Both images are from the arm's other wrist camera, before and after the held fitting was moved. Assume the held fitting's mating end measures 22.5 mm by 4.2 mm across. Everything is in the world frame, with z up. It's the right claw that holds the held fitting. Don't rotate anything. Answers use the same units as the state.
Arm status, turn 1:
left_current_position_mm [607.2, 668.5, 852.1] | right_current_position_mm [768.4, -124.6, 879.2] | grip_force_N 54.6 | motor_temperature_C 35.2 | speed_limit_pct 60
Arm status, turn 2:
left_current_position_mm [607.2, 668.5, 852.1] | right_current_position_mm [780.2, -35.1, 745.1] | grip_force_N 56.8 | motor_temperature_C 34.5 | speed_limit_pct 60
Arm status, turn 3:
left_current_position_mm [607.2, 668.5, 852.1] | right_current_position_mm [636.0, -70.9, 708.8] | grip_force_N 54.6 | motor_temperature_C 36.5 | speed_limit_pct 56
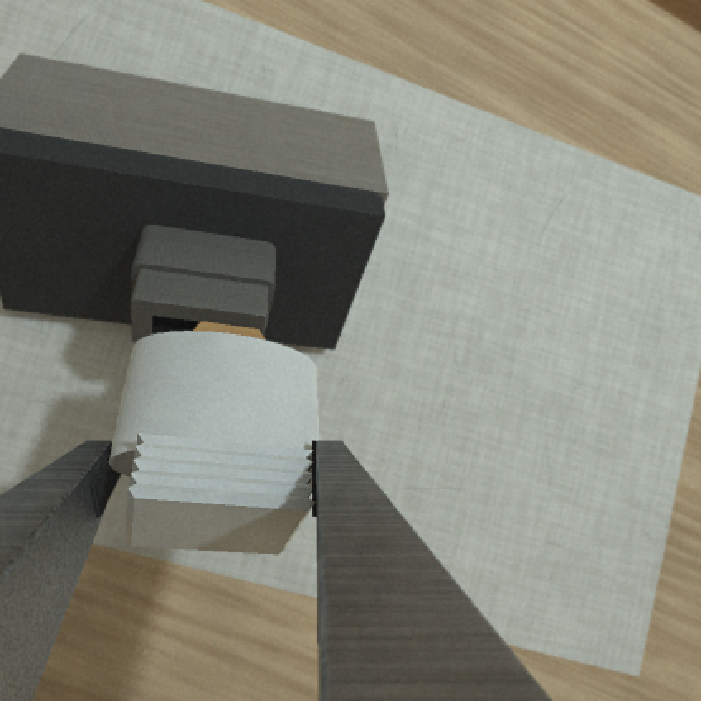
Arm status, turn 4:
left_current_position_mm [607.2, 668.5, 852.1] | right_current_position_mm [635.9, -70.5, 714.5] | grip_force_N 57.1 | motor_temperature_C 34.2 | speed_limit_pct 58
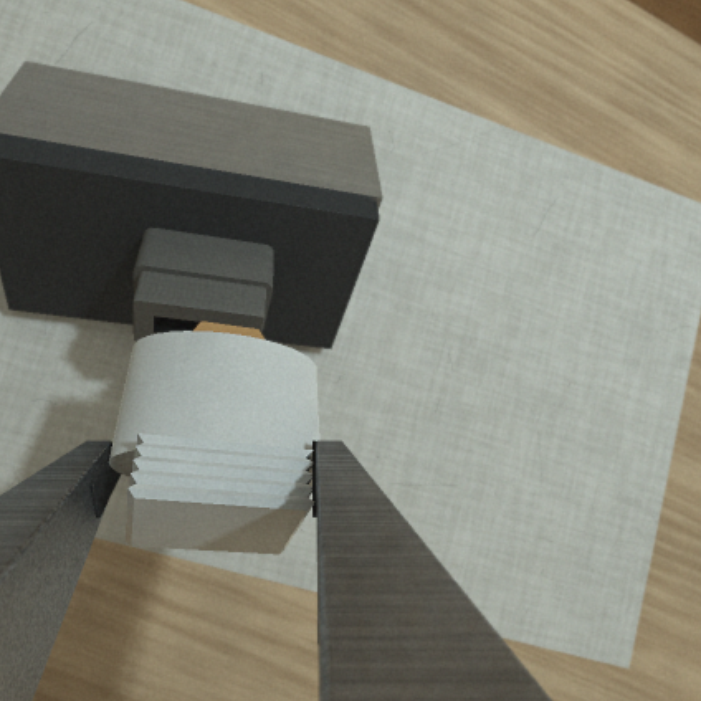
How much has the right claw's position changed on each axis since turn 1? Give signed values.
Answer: [-132.5, 54.1, -164.7]
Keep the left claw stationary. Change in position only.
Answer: [0.0, 0.0, 0.0]
